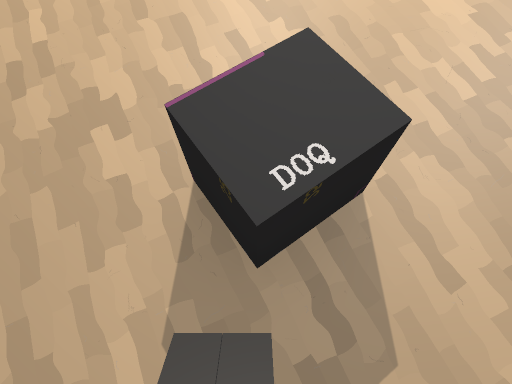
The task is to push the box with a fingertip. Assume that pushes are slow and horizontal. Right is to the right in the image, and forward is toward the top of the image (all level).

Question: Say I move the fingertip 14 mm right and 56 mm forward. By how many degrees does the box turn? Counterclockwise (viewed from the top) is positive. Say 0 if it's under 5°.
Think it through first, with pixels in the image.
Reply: The push goes from (223, 354) to (269, 182).
In the image, it goes mostly up.
The center of mass is at (281, 156). Projected to the push's height, it's at (285, 118).
The push's line passes through the center of mass.
Pushing up, through the center of mass, slides it with almost no turn.
Answer: 0

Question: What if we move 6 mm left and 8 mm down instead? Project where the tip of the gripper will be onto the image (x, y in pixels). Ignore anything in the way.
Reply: (205, 353)

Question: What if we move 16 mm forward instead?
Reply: (225, 298)

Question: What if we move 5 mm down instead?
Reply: (225, 353)
